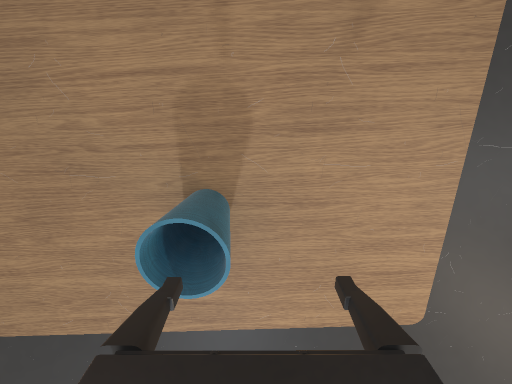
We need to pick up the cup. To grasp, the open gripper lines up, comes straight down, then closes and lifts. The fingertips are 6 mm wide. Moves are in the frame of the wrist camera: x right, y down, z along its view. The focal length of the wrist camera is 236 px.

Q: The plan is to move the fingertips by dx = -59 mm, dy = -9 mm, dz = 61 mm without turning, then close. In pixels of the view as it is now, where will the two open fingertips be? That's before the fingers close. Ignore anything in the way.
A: (136, 245) and (242, 244)

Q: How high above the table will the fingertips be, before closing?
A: 71 mm

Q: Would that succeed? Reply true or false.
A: true

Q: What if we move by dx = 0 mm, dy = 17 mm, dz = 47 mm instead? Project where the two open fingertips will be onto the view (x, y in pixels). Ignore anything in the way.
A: (201, 281) and (315, 281)

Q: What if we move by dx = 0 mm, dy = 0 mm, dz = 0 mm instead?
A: (182, 282) and (334, 282)

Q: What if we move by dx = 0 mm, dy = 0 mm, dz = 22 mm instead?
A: (192, 270) and (324, 270)

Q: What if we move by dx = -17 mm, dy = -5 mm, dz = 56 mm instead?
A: (183, 251) and (292, 251)
